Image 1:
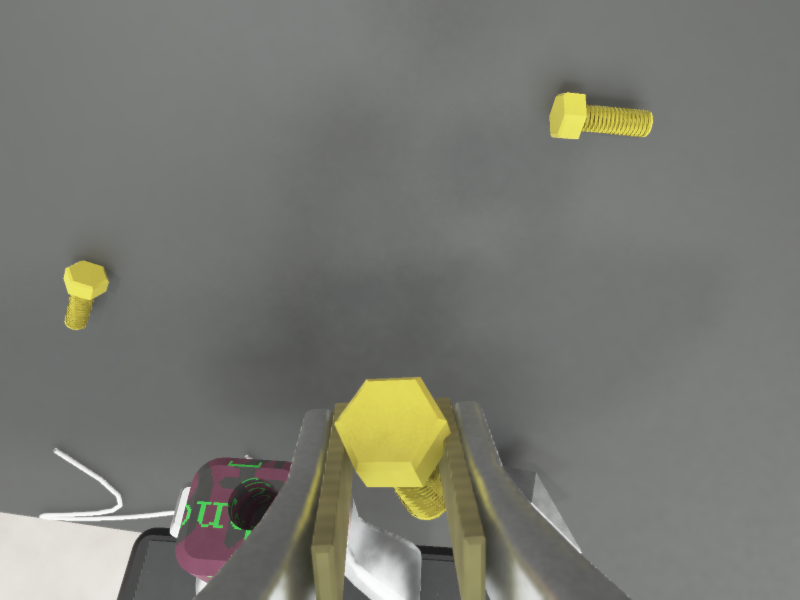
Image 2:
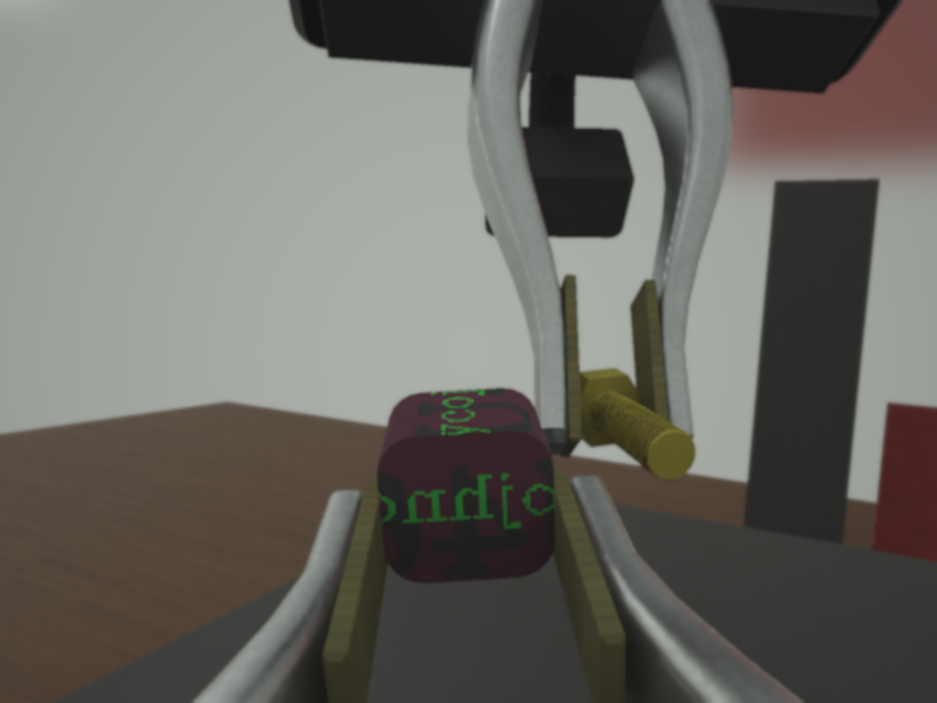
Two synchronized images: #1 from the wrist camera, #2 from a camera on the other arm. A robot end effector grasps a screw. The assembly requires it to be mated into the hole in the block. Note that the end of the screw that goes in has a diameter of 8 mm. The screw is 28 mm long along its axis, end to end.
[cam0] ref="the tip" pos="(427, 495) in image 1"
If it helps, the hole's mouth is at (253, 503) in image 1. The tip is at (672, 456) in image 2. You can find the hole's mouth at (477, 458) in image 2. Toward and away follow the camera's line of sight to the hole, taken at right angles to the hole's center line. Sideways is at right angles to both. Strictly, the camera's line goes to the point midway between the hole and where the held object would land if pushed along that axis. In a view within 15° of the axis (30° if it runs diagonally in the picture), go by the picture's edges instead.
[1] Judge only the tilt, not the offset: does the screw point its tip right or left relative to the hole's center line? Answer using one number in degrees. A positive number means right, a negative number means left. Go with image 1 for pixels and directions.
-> +9

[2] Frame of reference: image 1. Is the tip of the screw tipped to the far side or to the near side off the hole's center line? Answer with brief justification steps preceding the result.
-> Tip at (427, 495)
20 mm back along its center line: (401, 446)
If it were straight, that would be at (431, 453)
The difference has a component of 18.4 px to the far side
At about 7.34 px/mm, that's 18.4 / 7.34 = 2.5 mm
Its back end leans asin(2.5 / 20) = 7° that way, so its tip points to the near side
=> near side
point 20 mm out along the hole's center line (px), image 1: (221, 463)
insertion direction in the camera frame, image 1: [0.01, 0.56, 0.83]
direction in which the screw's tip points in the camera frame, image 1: [0.21, 0.59, 0.78]
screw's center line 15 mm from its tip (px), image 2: (627, 424)
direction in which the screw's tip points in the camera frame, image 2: [0.22, 0.21, -0.95]
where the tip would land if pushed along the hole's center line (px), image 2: (677, 462)
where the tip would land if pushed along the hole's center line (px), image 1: (427, 499)

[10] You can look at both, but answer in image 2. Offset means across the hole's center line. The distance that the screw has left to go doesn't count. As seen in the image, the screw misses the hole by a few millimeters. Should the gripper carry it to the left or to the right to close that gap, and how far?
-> To the left, 25.7 mm

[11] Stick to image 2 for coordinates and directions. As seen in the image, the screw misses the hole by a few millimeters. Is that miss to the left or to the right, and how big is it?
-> To the right, 25.7 mm
